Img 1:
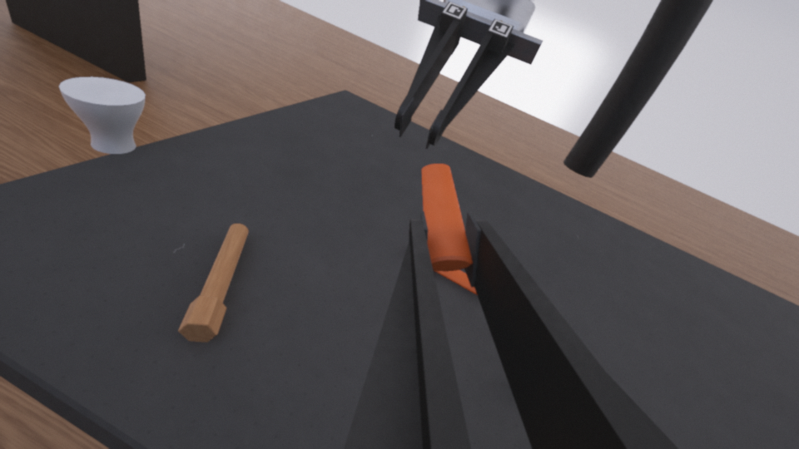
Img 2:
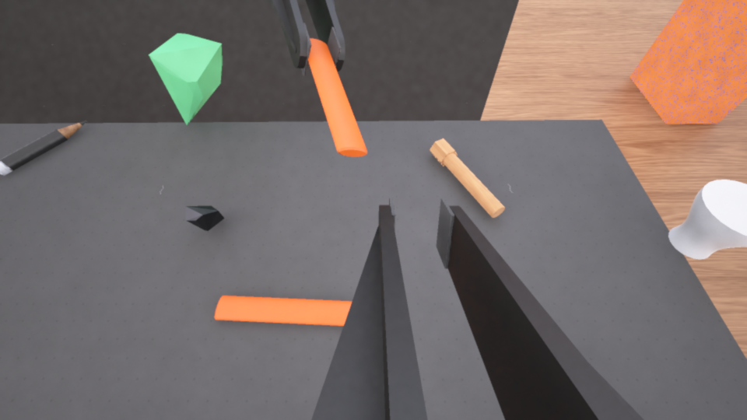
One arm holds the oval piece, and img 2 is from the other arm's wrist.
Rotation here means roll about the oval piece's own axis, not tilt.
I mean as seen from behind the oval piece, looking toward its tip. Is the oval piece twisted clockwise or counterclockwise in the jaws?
Counterclockwise
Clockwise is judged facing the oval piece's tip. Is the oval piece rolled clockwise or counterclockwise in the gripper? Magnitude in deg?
Clockwise, 6°
